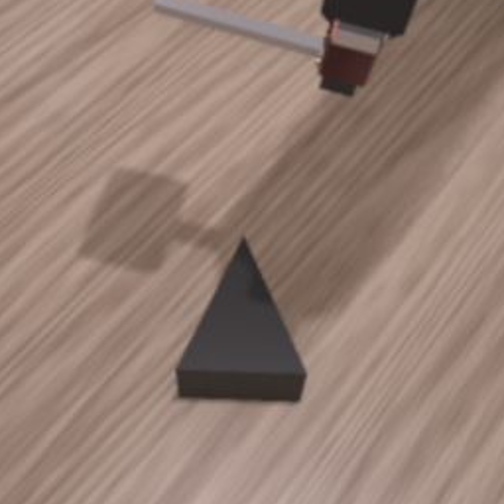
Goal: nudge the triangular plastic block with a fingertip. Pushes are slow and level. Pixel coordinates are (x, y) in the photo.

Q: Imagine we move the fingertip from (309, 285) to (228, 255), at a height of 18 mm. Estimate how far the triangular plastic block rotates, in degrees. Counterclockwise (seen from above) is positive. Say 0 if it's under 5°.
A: 30
